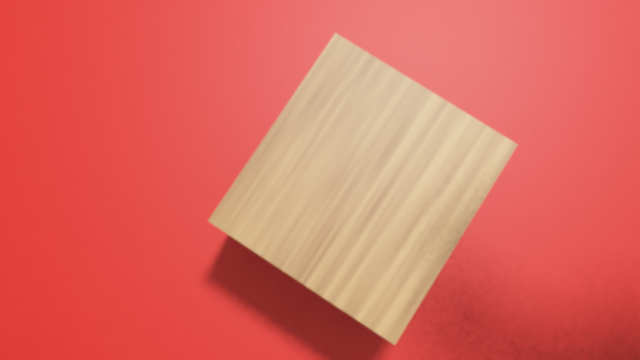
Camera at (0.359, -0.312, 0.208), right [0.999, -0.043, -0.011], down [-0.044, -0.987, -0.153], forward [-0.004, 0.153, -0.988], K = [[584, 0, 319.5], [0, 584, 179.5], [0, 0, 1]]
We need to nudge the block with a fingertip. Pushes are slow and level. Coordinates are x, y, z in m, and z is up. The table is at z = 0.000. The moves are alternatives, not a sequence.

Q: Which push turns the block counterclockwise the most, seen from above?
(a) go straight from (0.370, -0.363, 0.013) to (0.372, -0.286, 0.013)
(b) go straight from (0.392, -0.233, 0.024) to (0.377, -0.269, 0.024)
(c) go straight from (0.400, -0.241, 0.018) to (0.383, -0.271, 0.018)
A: (a)

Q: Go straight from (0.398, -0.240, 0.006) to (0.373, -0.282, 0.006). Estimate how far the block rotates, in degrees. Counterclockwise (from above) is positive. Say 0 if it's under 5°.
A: 0

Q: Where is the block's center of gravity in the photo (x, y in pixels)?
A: (360, 191)

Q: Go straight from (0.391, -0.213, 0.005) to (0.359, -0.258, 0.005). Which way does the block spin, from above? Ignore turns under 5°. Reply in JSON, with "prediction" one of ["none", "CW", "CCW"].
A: {"prediction": "CCW"}

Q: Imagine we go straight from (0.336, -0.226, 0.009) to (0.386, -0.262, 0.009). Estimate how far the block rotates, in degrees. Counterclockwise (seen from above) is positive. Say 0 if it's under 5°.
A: -36

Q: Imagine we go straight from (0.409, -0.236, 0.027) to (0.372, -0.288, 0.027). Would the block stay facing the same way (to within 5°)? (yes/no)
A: yes
